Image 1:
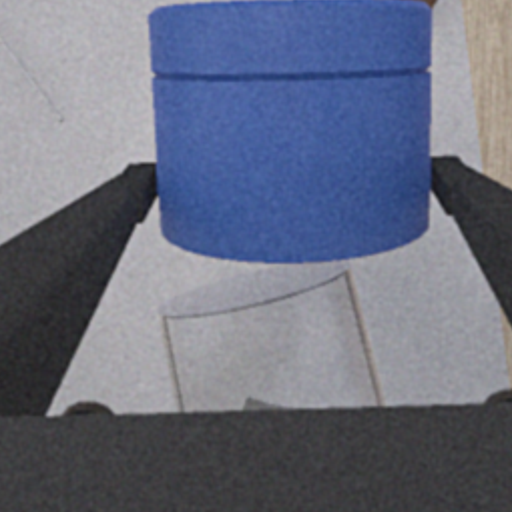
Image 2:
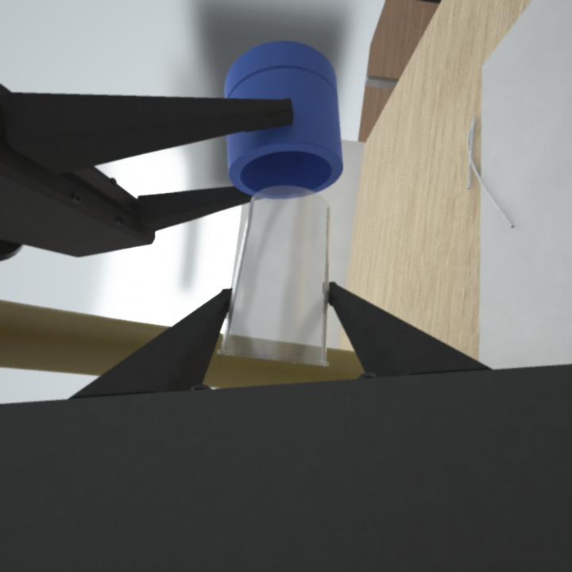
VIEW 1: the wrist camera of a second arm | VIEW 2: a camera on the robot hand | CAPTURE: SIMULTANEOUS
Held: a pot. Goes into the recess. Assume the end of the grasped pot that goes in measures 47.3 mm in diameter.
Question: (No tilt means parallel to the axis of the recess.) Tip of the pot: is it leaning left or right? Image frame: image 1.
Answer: Left.
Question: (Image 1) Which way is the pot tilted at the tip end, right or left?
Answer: Left
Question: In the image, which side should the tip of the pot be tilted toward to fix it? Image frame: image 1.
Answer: Right
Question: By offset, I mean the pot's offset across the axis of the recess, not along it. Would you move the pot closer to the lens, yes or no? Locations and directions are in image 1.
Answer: Yes
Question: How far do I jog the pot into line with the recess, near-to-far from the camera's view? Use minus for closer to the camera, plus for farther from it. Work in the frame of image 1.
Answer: -2 mm
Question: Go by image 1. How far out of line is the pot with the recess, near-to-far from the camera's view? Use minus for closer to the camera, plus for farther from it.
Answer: +2 mm
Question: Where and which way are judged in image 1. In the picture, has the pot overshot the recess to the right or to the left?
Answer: It has overshot to the left.
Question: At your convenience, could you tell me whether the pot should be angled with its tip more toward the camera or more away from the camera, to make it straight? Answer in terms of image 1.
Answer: Toward
